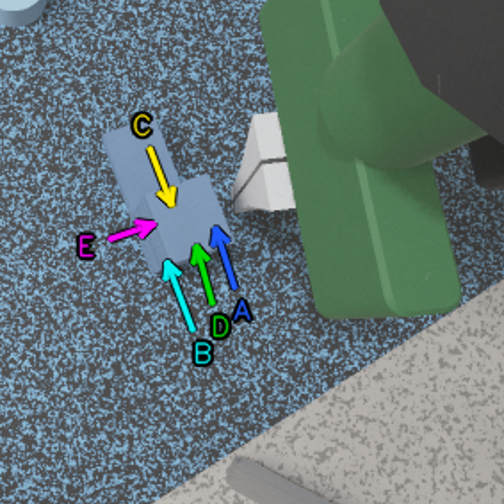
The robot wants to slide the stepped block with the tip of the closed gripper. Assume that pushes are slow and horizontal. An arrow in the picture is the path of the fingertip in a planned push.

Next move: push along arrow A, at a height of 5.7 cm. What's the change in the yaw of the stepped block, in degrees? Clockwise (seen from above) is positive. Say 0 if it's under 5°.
-8
